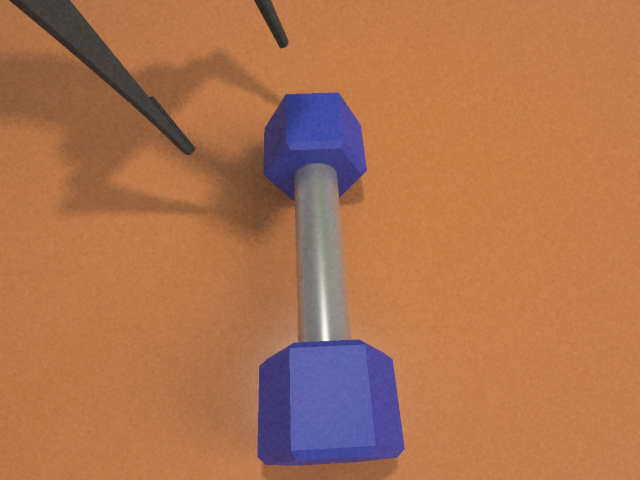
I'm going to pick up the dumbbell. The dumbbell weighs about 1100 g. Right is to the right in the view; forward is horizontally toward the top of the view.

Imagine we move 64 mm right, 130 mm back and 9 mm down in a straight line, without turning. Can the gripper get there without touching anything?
No
